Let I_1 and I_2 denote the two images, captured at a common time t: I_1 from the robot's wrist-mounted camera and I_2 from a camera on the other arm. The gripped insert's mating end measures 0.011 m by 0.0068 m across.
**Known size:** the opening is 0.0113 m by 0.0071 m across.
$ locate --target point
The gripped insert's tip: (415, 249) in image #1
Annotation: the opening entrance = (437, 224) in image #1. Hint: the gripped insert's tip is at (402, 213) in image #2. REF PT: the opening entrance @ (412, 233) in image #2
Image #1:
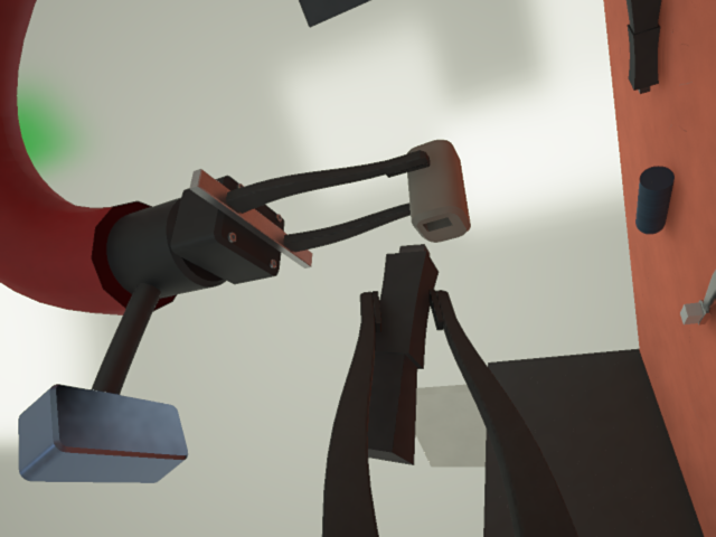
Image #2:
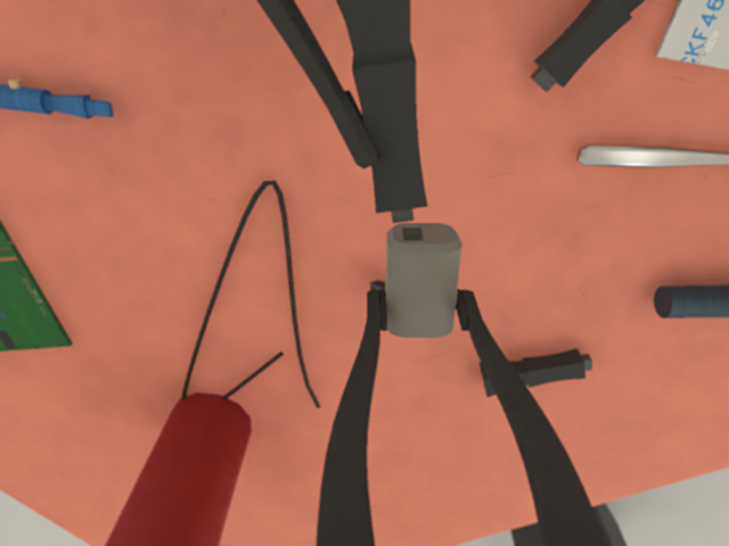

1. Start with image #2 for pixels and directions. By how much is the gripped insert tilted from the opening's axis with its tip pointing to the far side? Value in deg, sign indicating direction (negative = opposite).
12
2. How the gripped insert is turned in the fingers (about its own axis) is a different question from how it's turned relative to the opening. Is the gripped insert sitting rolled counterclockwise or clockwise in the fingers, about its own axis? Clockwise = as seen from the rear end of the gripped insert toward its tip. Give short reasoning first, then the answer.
Across its tip, its midline runs from (392, 214) to (412, 211)
Square in the fingers, that would run from (393, 211) to (411, 214)
So it's rolled about 27° counterclockwise
So: Counterclockwise
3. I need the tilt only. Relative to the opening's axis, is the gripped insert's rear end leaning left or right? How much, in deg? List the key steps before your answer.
Tip at (402, 213)
50 mm back along its center line: (381, 48)
If it were straight, that would be at (408, 40)
The difference has a component of 25.1 px left
At about 3.82 px/mm, that's 25.1 / 3.82 = 6.6 mm
Its rear end leans asin(6.6 / 50) = 8° that way, so its tip points right
So: Left, 8°
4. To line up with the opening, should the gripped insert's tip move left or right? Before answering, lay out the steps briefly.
Tip at (402, 213), opening at (412, 233)
Gap along the axis ≈ 11.5 mm
Pushed straight in, it lands at (401, 245)
Its miss has a component of 11.1 px left
Scale that way ≈ 2.92 px/mm
Offset = 11.1 / 2.92 = 3.8 mm
So: Right
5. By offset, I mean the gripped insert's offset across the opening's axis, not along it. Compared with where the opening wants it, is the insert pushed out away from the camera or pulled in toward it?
Pulled in
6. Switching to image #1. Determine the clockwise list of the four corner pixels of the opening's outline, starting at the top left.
(422, 224), (447, 217), (452, 225), (427, 232)
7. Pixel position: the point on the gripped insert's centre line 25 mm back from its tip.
(405, 302)
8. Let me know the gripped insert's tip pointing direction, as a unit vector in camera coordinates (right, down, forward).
[0.21, -0.85, 0.48]
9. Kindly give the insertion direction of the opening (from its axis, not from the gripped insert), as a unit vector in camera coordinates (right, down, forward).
[-0.03, -0.89, 0.45]
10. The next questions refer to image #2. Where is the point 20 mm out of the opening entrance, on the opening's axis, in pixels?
(415, 178)
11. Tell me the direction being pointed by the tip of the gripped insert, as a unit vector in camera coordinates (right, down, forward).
[0.15, 0.76, 0.64]
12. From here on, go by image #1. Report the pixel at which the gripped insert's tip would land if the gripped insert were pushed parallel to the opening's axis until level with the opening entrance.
(413, 225)
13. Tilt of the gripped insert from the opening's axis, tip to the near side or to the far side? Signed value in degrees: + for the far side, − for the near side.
5
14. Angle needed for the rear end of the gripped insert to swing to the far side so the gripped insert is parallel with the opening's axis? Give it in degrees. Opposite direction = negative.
5
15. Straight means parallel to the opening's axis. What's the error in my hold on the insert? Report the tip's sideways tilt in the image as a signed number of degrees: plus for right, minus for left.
13°
